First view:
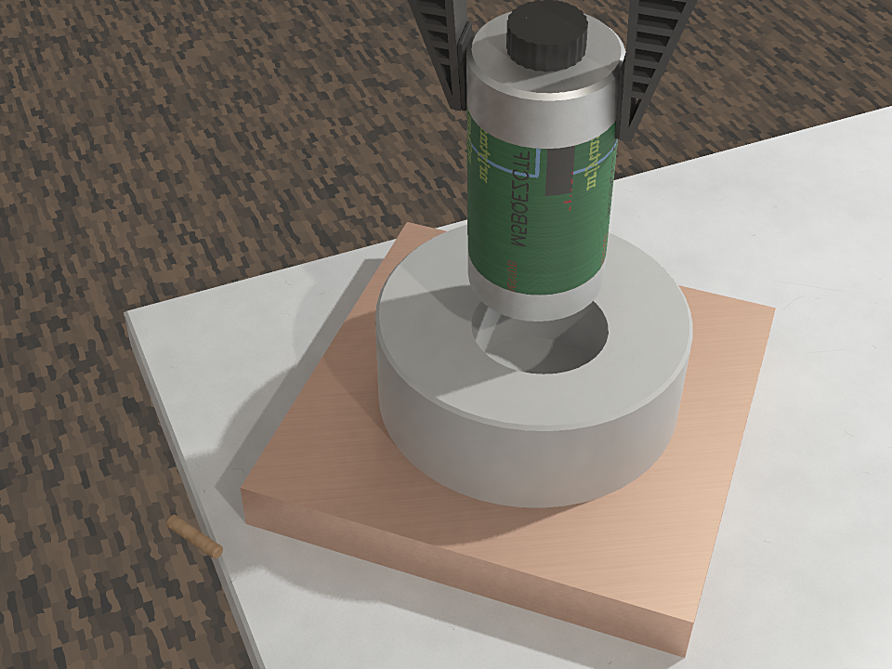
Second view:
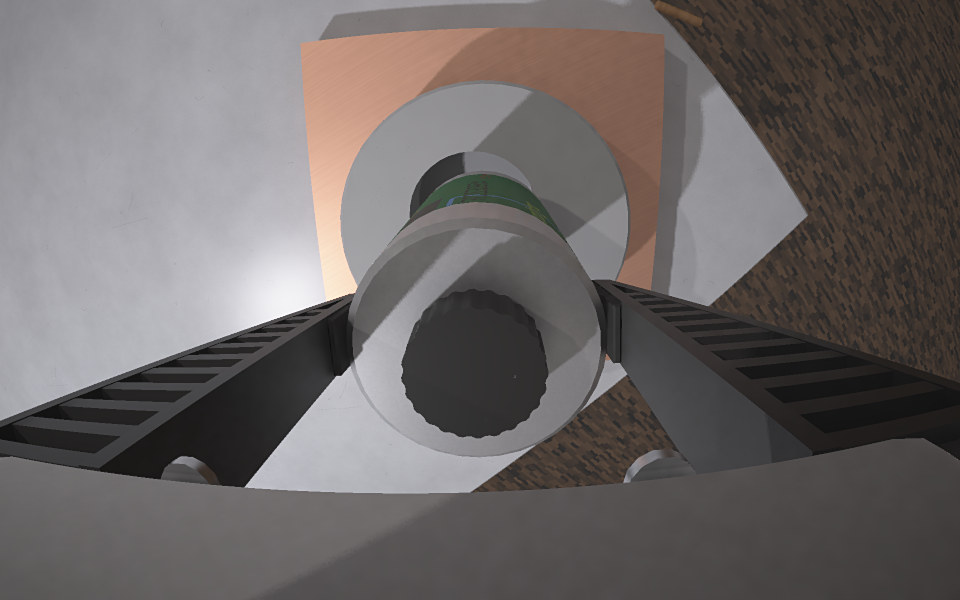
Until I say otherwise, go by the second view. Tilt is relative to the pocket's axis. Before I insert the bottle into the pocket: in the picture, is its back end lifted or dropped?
Lifted

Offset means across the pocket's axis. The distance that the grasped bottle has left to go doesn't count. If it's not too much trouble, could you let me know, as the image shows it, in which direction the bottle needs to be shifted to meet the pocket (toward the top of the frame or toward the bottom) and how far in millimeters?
Toward the top of the frame, 4.5 mm

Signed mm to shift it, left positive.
5.1 mm

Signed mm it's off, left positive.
-5.1 mm

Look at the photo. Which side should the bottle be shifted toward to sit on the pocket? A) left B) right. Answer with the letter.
A
